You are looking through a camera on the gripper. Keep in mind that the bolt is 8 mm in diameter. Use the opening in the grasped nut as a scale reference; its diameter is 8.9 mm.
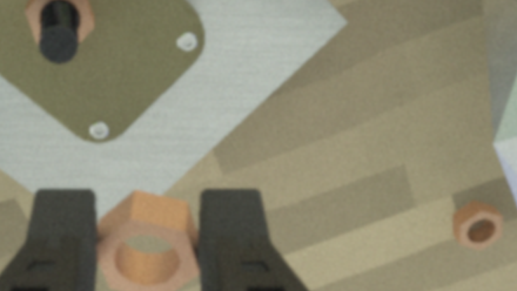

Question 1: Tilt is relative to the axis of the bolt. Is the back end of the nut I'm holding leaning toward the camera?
No.
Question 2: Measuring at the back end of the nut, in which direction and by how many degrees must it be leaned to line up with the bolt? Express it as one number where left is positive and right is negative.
-9°
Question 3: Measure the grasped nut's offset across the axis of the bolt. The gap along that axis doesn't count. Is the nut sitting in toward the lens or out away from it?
out
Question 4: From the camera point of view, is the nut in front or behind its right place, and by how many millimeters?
Behind, 6.4 mm
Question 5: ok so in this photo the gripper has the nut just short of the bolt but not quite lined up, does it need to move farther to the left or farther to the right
farther to the left
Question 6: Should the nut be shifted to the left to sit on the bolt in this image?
Yes
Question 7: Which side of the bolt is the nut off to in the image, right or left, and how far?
Right, 13.7 mm
